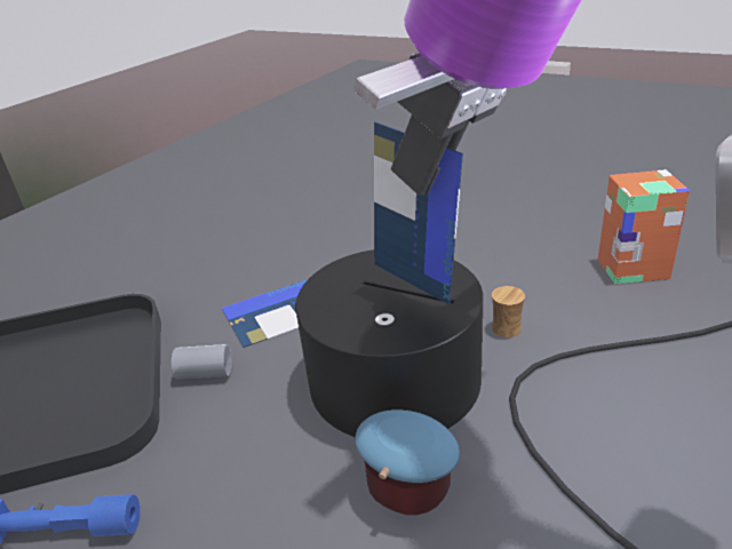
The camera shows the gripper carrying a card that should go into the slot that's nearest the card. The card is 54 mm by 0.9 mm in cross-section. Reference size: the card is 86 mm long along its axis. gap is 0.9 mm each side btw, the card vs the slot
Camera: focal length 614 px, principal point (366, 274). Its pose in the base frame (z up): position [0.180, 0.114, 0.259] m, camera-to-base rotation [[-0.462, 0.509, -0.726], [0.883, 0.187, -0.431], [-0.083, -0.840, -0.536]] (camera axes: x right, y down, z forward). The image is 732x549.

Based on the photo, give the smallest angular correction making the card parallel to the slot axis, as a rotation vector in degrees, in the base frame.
[5, -1, 0]

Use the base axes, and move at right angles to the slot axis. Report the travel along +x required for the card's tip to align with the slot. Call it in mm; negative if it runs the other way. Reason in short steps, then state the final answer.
Move right ≈ -2.4 mm, along [-0.44, 0.90, 0.00]
Move farther from the camera ≈ 5.5 mm, along [-0.90, -0.44, 0.00]
x: -2.4 × -0.44 + 5.5 × -0.9 = -3.9 mm
So: -3.9

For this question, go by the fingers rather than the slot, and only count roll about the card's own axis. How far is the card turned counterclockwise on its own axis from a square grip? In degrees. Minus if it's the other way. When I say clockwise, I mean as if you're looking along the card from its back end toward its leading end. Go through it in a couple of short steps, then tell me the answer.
Across its leading end, its midline runs from (376, 265) to (447, 303)
Square in the fingers, that would run from (376, 265) to (447, 303)
So it's rolled about 0°
So: 0

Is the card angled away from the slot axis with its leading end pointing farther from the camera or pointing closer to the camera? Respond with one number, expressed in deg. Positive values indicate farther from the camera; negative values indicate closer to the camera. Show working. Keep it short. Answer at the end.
Leading end at (410, 283)
50 mm back along its center line: (413, 203)
If it were straight, that would be at (405, 201)
The difference has a component of 2.5 px closer to the camera
At about 0.88 px/mm, that's 2.5 / 0.88 = 2.8 mm
Its back end leans asin(2.8 / 50) = 3° that way, so its leading end points farther from the camera
So: 3

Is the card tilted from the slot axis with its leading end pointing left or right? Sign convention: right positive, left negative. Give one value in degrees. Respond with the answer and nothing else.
-4

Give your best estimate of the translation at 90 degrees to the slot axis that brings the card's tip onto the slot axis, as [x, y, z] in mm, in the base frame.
[-3.9, -4.6, 0.0]

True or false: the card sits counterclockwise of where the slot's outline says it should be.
False.

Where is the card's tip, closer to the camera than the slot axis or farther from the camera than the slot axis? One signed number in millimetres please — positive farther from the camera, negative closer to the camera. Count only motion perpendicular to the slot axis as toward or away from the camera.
-5.5

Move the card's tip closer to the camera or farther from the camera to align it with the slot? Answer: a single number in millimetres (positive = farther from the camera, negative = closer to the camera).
5.5

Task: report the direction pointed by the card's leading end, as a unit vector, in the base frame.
[-0.02, -0.09, -1.00]

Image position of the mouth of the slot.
(406, 291)

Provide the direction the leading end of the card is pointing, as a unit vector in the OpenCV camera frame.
[0.01, 0.81, 0.59]

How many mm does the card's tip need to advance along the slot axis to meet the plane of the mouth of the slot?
9.0 mm

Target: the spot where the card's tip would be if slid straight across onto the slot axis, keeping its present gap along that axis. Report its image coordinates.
(405, 278)
